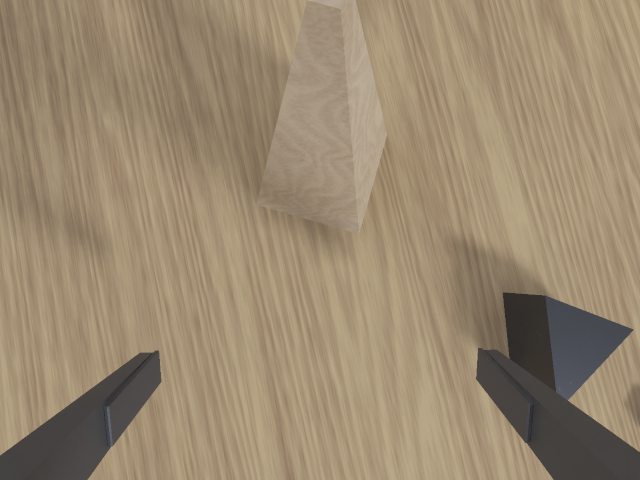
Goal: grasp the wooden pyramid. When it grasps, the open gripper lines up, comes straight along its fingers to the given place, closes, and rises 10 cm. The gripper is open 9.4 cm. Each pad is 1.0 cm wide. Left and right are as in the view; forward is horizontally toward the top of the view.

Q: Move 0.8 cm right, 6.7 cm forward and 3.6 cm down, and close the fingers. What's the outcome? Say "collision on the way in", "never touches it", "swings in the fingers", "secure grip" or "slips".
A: secure grip

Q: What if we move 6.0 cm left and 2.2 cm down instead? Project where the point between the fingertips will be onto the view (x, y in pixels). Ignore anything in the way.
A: (149, 351)
